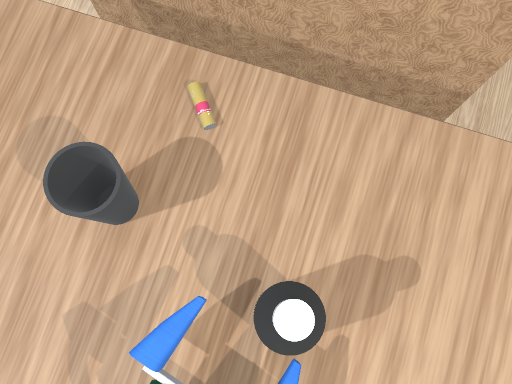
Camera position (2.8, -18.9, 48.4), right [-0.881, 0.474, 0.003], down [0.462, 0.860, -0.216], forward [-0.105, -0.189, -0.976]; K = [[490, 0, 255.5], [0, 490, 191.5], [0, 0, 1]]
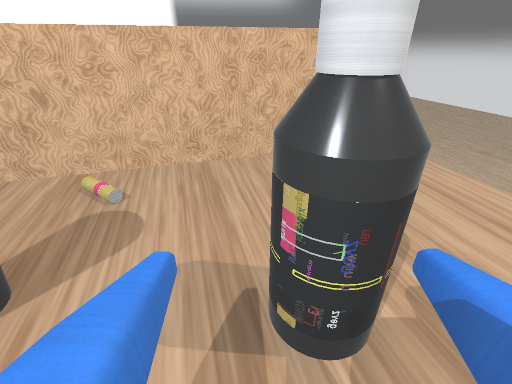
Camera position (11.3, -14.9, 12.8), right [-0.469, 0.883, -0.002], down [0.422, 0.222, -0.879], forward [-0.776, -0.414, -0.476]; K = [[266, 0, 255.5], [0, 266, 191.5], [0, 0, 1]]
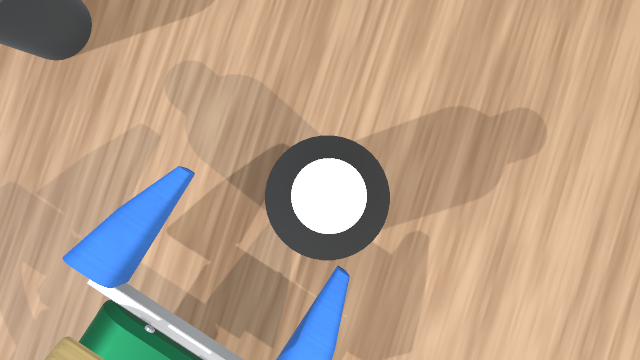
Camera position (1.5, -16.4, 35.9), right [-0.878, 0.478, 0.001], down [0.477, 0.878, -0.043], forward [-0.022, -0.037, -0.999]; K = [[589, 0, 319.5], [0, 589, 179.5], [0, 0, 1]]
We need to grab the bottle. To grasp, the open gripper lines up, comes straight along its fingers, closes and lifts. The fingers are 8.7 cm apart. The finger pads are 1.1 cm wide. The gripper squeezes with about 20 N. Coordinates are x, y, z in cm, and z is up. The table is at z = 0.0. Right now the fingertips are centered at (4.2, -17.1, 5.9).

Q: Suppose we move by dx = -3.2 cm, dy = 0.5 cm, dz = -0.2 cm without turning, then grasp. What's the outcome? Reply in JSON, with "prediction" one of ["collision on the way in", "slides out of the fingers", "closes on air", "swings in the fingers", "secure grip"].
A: {"prediction": "secure grip"}
